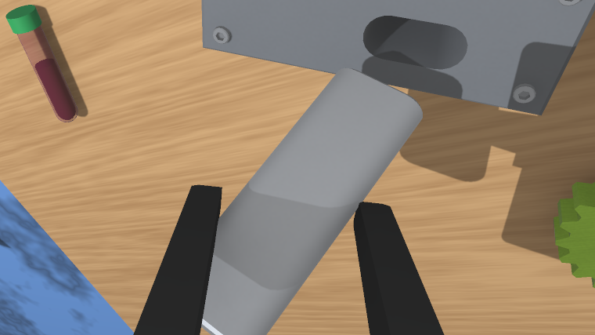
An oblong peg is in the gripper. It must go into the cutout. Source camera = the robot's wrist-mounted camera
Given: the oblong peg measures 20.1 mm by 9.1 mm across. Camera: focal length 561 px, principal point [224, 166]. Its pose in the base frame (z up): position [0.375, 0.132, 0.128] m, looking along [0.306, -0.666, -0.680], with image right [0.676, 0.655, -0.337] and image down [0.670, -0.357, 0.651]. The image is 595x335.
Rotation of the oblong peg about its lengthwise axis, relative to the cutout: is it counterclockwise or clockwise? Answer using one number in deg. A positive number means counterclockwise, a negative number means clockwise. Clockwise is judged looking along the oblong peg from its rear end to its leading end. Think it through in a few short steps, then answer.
Across its leading end, its midline runs from [342, 74] to [420, 113]
Matched to the cutout, that would run from [342, 74] to [420, 112]
So it's rolled about 0°
=> 0
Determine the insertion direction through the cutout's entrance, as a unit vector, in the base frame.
[0.00, 0.00, -1.00]
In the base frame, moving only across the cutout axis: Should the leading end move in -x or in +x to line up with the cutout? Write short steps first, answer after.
Move right ≈ 4.3 mm, along [0.71, 0.70, 0.00]
Move away from the camera ≈ -5.7 mm, along [0.70, -0.71, 0.00]
x: 4.3 × 0.71 + -5.7 × 0.7 = -0.9 mm
=> -x
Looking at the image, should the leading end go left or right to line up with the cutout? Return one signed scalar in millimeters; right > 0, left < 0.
+4.3
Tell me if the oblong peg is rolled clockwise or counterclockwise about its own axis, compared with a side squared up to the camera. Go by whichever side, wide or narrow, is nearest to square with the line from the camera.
Counterclockwise
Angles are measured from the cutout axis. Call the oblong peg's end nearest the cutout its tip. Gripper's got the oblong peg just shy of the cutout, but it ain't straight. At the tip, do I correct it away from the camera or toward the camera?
Away
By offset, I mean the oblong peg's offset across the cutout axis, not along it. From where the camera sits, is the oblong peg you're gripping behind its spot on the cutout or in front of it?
Behind
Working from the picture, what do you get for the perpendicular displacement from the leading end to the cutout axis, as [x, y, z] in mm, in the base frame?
[-1.0, 7.1, 0.0]
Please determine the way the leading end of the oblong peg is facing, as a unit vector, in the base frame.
[0.02, 0.47, -0.88]
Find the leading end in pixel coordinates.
[380, 93]
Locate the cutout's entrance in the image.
[413, 42]
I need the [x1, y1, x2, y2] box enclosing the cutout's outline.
[363, 15, 467, 69]
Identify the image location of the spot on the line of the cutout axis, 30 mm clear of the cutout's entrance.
[395, 127]
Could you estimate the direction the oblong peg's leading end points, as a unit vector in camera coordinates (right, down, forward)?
[0.61, -0.73, 0.29]
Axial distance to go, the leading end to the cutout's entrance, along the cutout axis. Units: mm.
12.3 mm
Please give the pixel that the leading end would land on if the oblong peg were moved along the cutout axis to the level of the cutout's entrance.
[388, 62]
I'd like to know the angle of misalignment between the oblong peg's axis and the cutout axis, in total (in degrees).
28
